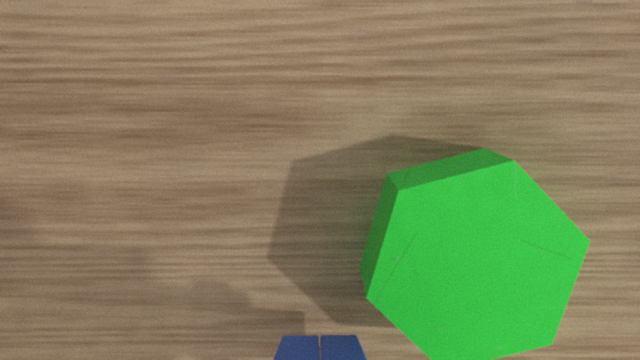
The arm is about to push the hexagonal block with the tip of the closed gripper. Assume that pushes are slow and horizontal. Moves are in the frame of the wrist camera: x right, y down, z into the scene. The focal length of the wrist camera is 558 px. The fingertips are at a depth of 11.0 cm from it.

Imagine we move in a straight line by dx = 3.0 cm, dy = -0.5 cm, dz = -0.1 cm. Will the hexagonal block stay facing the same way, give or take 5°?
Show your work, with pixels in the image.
The push goes from (319, 359) to (471, 337).
In the image, it goes mostly right.
The center of mass is at (465, 254).
The push's line passes below the center of mass.
Pushing right, below the center of mass, turns it counterclockwise.
Answer: No.
